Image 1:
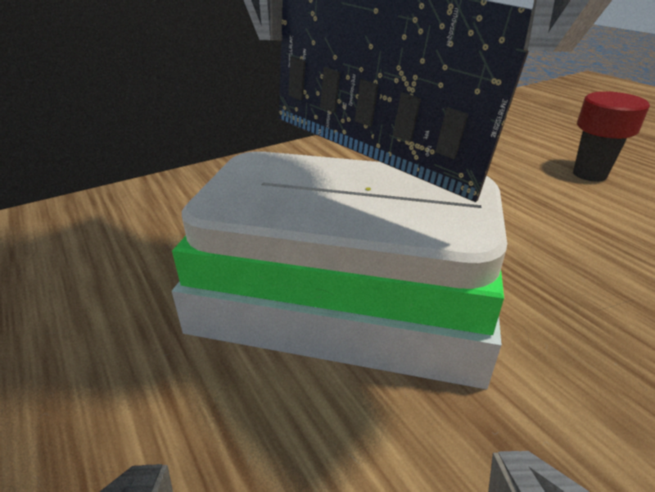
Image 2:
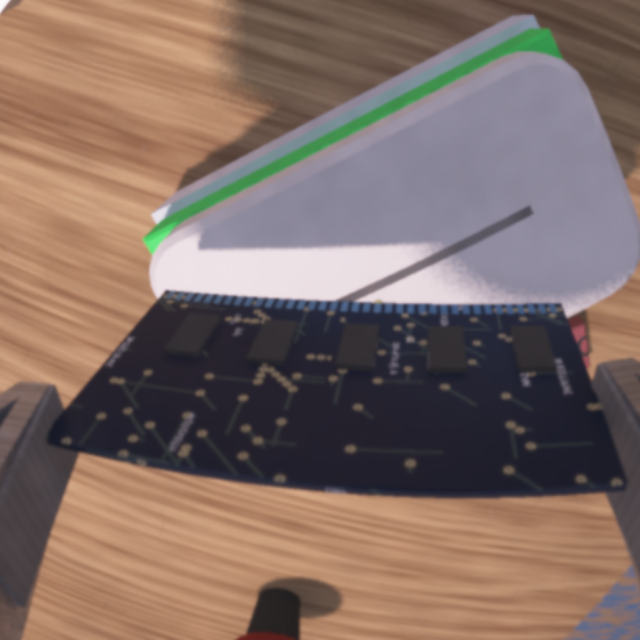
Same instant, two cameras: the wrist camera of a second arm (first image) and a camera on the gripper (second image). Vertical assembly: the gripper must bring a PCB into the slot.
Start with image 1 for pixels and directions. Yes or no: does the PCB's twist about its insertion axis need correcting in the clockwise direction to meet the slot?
No

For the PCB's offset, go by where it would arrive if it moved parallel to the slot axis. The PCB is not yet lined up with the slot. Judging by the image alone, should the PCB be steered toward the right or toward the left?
Toward the right

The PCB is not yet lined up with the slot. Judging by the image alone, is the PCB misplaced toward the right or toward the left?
Toward the left

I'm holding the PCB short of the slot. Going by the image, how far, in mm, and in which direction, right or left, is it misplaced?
1 mm, left

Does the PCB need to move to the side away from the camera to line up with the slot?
Yes

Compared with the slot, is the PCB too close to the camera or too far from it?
Too close

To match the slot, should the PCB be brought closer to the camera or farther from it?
Farther

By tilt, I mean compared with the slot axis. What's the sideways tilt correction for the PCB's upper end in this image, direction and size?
Left, 6°

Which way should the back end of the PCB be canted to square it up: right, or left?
It should be canted left.

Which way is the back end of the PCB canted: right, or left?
It's canted right.
